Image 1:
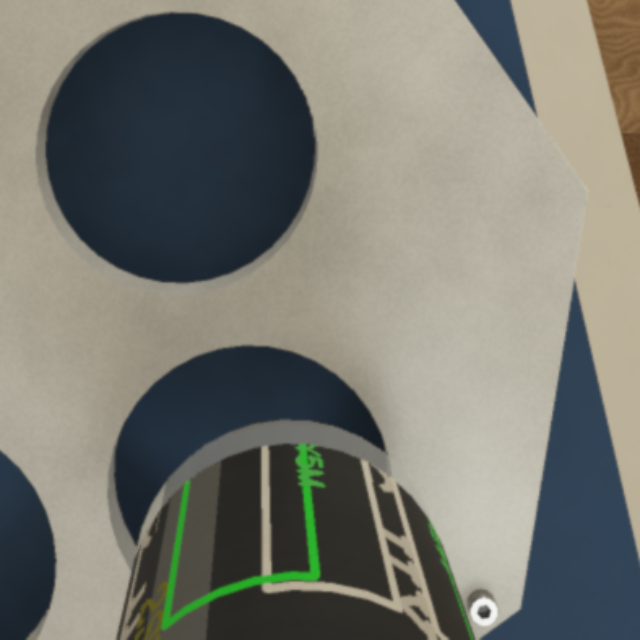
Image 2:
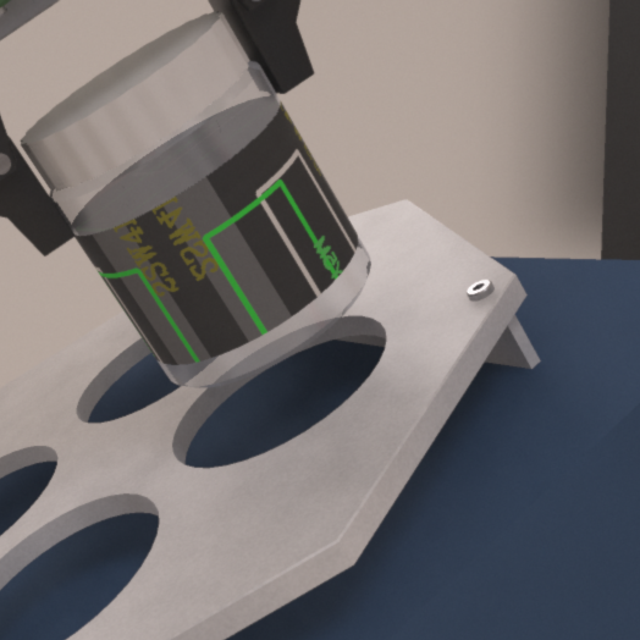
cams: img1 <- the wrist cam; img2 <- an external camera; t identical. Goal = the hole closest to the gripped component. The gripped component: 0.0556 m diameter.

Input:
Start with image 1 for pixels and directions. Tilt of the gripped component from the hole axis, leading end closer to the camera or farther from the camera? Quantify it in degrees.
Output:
closer, 1°
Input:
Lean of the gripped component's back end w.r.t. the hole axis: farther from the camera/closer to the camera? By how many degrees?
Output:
farther, 1°
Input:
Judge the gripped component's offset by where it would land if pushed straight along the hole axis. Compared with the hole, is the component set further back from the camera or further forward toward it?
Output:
Further back
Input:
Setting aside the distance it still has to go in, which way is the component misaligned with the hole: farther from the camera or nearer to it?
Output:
Farther
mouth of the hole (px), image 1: [250, 489]
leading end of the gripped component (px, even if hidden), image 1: [288, 565]
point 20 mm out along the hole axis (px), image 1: [248, 572]
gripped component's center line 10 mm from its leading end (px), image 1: [291, 617]
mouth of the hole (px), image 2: [276, 388]
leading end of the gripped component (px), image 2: [269, 320]
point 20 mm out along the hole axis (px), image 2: [234, 323]
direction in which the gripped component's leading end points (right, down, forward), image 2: [0.53, 0.79, 0.31]
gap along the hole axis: 16.2 mm
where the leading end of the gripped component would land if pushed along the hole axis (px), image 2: [303, 373]
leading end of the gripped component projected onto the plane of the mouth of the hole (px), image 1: [285, 499]
